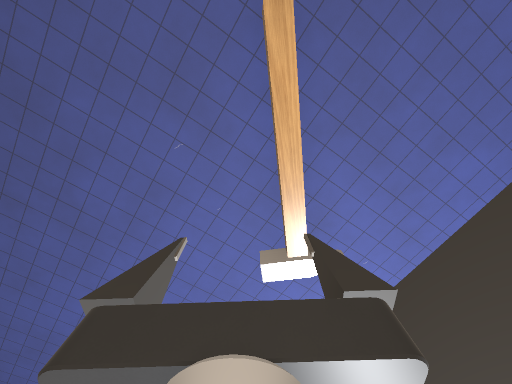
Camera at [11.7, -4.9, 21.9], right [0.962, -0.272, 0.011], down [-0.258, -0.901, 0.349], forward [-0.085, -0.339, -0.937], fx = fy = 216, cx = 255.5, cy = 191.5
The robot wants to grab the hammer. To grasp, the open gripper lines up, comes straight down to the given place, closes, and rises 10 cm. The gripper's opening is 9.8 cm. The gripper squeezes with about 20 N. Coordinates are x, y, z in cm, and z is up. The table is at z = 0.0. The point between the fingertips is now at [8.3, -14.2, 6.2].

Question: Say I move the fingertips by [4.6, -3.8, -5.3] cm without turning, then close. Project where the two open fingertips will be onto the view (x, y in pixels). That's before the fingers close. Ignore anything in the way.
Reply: [252, 231] and [340, 228]

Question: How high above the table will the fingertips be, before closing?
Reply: 0.9 cm

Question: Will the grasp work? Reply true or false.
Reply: true
